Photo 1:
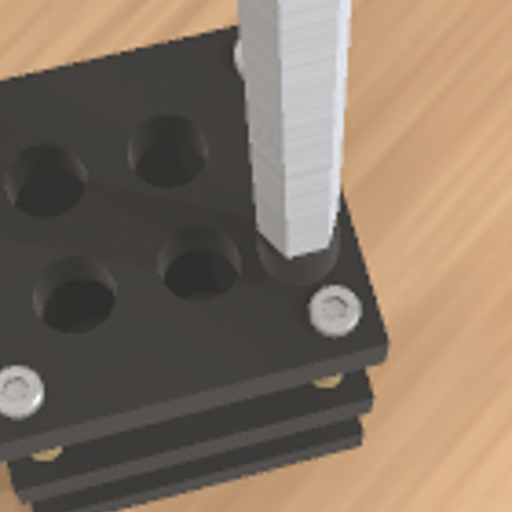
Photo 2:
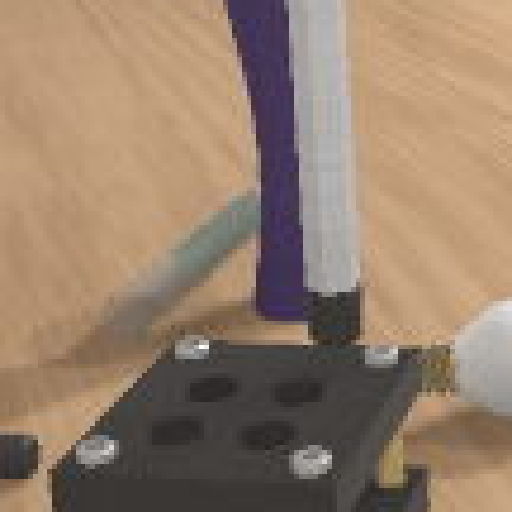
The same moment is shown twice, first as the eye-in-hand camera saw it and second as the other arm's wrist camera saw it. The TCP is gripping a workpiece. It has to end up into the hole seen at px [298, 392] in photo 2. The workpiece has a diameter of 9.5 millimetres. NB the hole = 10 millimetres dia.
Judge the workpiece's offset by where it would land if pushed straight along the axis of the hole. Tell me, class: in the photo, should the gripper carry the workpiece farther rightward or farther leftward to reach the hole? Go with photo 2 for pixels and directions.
It should carry it farther leftward.
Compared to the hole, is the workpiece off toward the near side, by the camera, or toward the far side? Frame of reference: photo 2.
Toward the far side, 10 mm.
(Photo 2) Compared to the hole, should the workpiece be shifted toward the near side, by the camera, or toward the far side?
Toward the near side, 10 mm.
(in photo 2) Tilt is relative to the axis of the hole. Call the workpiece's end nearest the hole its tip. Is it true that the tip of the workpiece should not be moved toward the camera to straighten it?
No
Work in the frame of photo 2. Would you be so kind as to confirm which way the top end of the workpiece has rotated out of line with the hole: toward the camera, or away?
Toward
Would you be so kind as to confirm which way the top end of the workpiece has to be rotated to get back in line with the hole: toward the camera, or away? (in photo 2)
Away
